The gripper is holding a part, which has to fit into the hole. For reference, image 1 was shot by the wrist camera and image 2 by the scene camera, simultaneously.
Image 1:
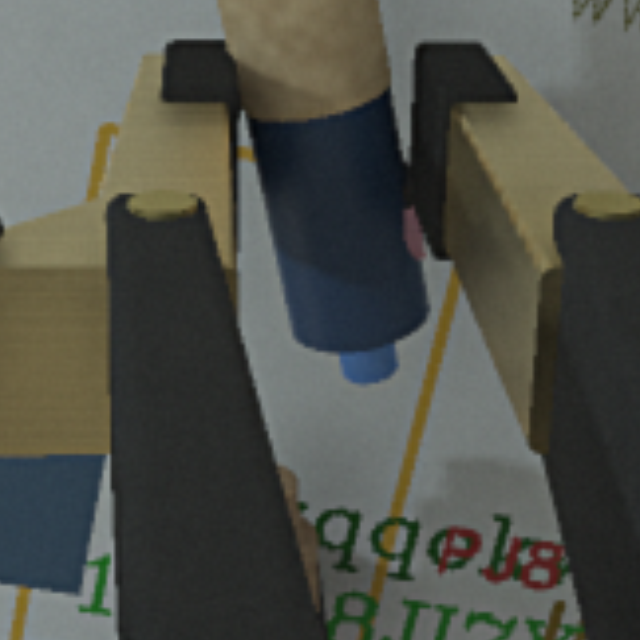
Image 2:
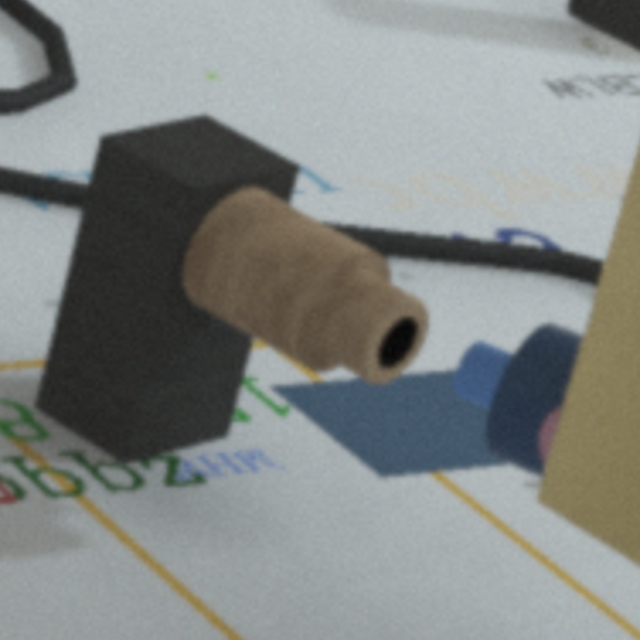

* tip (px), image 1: (370, 370)
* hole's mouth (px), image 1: (253, 480)
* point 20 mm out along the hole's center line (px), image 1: (249, 318)
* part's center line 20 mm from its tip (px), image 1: (336, 198)
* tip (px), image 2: (468, 368)
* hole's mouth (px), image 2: (397, 342)
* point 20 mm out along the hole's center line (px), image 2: (548, 428)
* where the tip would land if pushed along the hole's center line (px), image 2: (338, 294)
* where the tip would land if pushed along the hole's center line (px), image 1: (371, 513)
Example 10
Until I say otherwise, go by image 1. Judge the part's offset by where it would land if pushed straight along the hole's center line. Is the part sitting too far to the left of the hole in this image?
No
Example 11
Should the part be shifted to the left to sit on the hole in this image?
Yes
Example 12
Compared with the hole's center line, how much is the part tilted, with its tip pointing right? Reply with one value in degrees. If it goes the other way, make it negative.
10
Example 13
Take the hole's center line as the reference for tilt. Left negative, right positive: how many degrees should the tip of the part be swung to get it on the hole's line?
-10°
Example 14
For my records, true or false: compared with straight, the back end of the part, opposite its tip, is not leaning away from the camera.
True
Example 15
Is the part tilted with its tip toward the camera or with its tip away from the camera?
It's tilted 3° with its tip away from the camera.
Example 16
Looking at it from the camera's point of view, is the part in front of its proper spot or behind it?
front
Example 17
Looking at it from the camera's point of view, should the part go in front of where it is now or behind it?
behind
